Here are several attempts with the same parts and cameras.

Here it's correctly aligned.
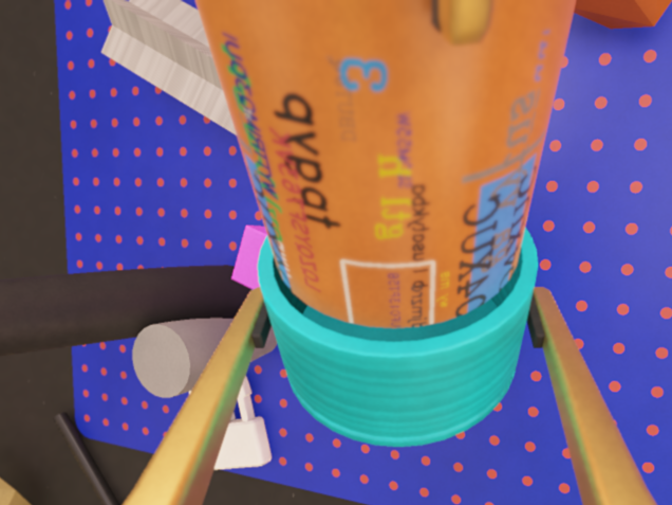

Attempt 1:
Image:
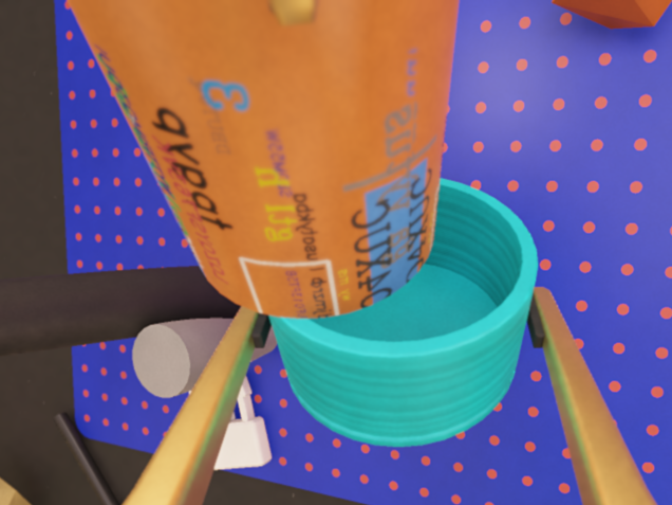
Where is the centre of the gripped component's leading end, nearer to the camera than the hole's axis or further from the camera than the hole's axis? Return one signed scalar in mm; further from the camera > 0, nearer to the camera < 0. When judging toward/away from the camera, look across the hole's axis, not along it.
6.7

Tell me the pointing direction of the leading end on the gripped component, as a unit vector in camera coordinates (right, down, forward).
[-0.02, 0.62, 0.79]

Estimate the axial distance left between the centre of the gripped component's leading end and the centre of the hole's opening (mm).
2.4 mm

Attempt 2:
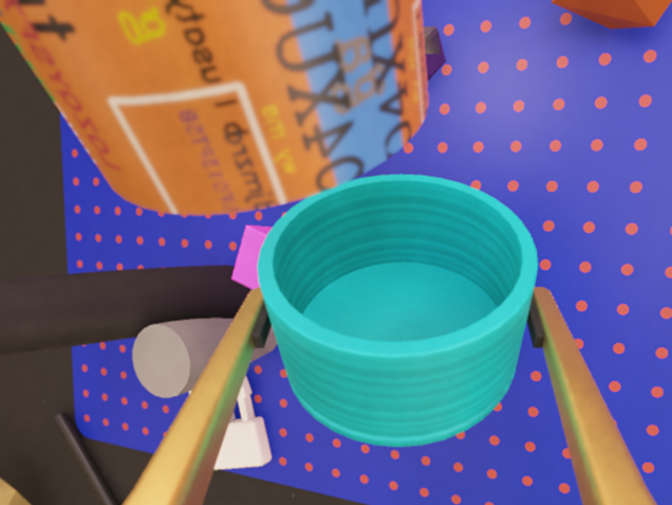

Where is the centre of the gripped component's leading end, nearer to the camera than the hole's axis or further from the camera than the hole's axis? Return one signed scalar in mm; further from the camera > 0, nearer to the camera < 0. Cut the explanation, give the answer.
-4.2

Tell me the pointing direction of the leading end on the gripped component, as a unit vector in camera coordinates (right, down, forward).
[0.12, 0.69, 0.72]

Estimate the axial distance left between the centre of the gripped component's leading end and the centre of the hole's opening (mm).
31.5 mm

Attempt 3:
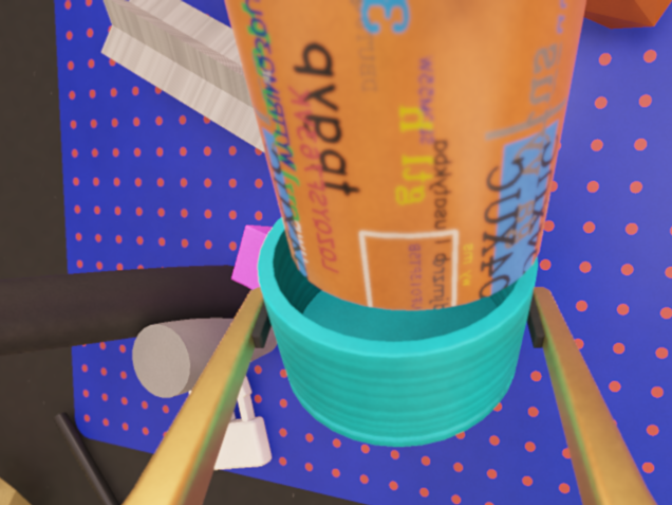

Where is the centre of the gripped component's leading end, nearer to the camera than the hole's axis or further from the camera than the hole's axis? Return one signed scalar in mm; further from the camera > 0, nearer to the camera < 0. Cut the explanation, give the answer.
-0.8

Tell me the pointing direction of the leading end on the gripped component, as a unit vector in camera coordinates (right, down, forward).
[0.03, 0.76, 0.65]

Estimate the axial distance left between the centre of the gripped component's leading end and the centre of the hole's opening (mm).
5.0 mm

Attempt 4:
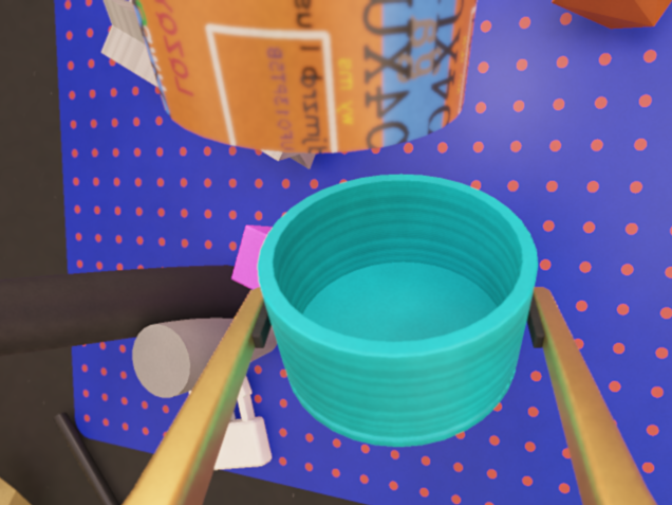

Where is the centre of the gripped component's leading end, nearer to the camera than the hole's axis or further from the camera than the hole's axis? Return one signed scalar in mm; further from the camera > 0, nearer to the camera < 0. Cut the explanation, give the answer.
5.8

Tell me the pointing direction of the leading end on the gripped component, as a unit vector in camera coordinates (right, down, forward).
[-0.04, 0.75, 0.66]

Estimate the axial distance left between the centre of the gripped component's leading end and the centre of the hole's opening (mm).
31.0 mm

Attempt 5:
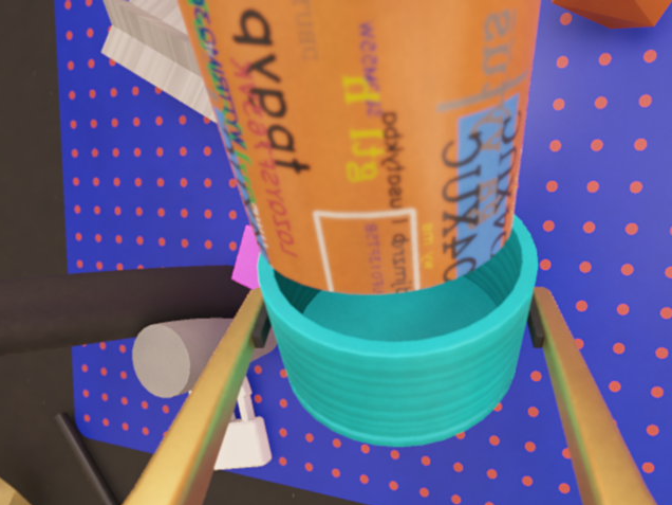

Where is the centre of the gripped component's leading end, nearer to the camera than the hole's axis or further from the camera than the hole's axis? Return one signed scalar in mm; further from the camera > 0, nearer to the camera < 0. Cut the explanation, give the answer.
-0.6

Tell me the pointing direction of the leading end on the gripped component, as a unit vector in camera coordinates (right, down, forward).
[0.04, 0.76, 0.65]

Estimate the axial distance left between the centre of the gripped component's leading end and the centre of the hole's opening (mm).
8.7 mm

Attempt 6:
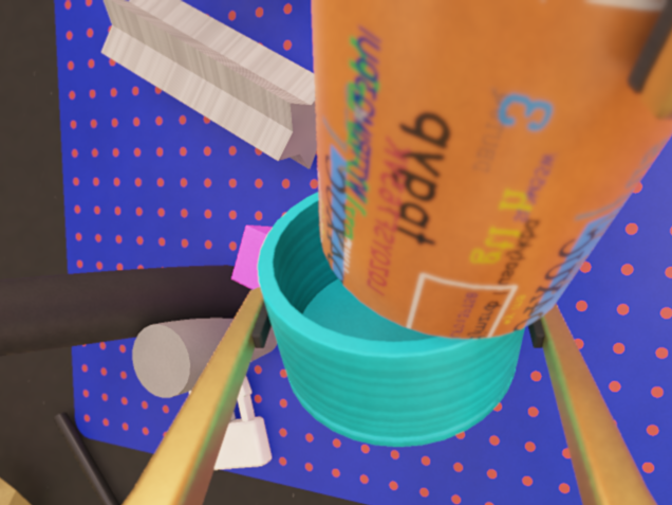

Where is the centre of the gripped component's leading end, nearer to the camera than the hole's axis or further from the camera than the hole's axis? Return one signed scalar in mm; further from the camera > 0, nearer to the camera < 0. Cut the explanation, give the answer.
-2.9

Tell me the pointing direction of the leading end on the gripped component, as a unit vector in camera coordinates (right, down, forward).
[-0.16, 0.57, 0.80]

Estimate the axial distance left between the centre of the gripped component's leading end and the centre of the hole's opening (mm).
6.4 mm

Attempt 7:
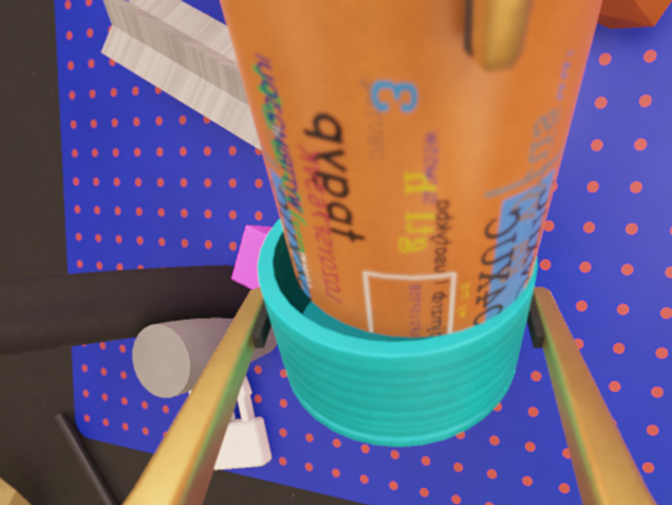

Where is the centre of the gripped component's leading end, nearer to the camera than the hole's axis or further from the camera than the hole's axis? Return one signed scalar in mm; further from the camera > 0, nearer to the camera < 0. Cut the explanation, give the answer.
-0.2

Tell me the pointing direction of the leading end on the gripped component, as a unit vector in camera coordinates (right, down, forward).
[0.00, 0.69, 0.73]

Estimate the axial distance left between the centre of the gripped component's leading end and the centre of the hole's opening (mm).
0.1 mm
